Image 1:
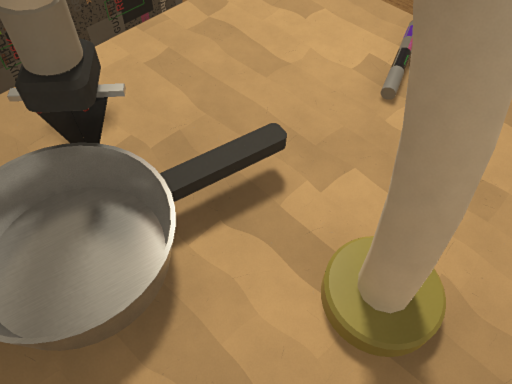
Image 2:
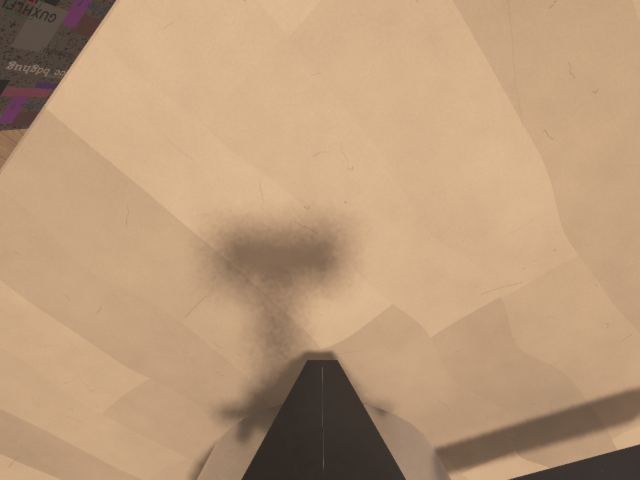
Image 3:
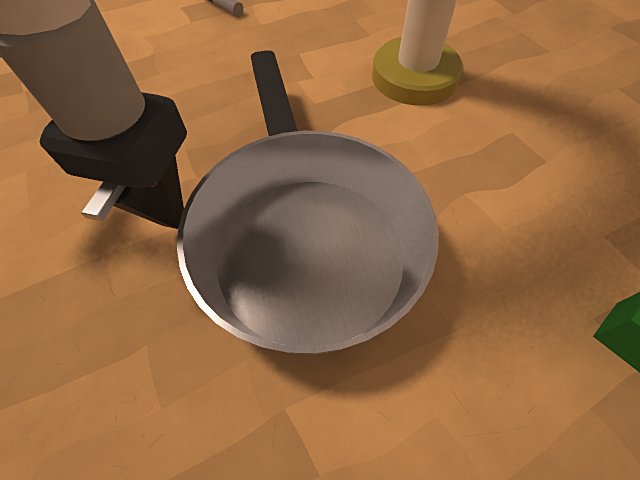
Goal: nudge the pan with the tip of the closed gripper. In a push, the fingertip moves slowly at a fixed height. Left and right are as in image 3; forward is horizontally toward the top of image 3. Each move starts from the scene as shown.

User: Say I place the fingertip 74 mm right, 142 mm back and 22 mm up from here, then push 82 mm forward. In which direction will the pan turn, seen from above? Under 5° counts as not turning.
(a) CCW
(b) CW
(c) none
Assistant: b

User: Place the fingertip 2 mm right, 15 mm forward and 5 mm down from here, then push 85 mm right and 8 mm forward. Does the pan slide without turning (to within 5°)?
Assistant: No.

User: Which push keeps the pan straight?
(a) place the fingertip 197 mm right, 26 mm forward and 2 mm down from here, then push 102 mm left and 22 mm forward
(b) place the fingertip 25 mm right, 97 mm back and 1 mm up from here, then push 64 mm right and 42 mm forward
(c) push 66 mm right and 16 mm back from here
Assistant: (c)

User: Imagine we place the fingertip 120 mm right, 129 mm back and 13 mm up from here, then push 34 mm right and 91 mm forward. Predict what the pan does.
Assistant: It slides, and turns counterclockwise by about 35° (seen from above).

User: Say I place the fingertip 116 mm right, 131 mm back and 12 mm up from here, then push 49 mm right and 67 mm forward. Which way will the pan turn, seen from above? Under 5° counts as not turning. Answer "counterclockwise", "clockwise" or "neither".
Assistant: counterclockwise

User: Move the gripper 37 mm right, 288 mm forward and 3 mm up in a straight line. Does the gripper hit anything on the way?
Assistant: No
